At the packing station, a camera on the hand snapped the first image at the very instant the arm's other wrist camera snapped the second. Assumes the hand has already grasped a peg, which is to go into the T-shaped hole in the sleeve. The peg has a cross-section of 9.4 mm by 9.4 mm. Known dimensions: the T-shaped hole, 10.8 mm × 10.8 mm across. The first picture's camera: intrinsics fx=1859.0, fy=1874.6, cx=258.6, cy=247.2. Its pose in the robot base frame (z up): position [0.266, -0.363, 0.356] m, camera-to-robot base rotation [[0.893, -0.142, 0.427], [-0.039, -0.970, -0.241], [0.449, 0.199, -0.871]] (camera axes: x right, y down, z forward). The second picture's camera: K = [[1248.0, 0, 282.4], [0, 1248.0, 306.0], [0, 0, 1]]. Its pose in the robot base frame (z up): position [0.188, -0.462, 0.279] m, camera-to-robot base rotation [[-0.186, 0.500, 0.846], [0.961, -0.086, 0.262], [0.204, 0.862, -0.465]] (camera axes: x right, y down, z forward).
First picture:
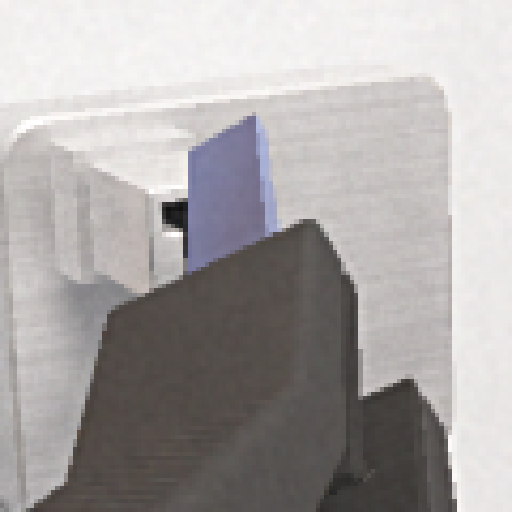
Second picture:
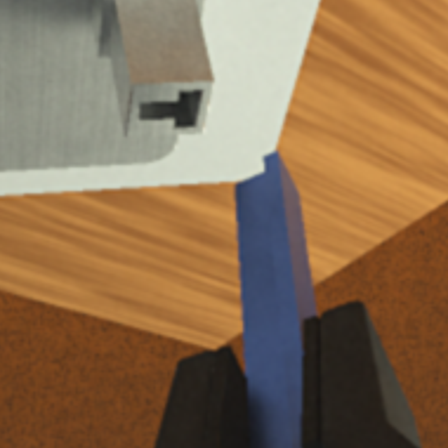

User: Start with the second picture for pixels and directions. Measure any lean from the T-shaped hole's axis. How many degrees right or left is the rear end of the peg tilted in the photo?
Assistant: 5° left.
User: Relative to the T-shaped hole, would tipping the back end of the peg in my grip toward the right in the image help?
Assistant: Yes
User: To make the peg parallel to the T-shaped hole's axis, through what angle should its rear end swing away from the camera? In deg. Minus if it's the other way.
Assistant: 27
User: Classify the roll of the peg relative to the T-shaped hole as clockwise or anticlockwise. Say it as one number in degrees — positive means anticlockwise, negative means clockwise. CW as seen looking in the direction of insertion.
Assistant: 31
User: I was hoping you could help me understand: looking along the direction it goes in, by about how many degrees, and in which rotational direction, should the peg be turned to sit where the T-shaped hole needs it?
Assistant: 31° clockwise
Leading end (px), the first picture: [241, 163]
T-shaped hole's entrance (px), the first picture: [201, 238]
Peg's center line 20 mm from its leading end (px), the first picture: [246, 236]
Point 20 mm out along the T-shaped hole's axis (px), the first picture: [271, 270]
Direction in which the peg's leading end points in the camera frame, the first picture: [-0.04, -0.43, 0.90]
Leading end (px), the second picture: [263, 182]
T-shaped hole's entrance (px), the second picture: [169, 111]
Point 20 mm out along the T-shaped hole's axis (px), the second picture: [187, 203]
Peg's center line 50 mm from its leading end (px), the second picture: [281, 358]
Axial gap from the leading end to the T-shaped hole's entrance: 1.9 cm
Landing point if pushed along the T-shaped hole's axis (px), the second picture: [243, 98]
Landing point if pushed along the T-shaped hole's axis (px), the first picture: [177, 140]
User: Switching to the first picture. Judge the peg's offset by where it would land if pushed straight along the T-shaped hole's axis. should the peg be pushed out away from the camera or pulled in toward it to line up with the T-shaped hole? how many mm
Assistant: pushed out away from the camera, 9 mm
